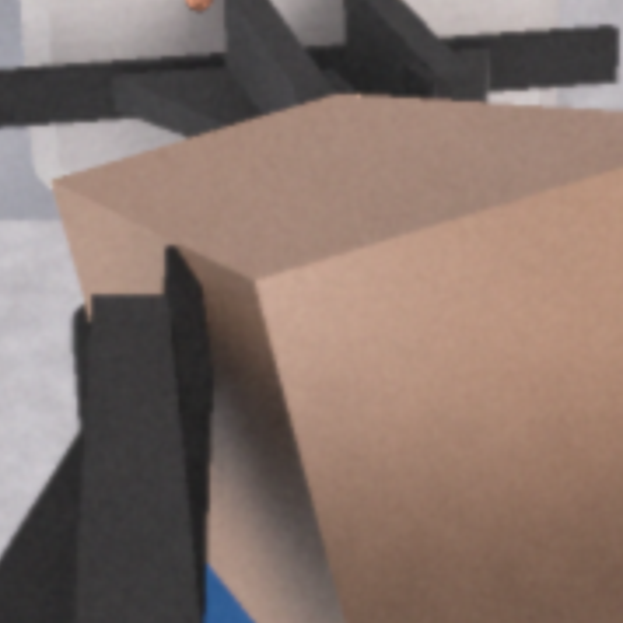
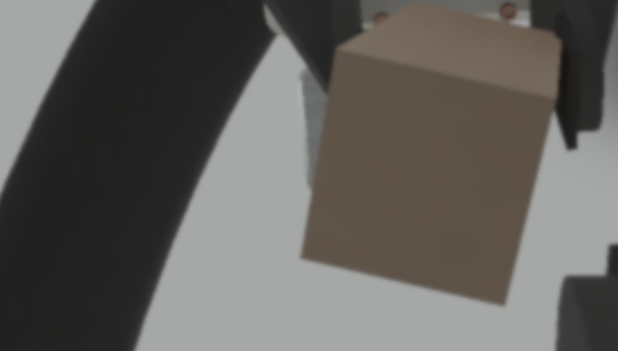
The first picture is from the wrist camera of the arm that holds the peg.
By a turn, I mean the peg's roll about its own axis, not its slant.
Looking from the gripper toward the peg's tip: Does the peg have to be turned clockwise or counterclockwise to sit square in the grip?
Clockwise
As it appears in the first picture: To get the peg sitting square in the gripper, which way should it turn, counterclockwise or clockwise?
Clockwise
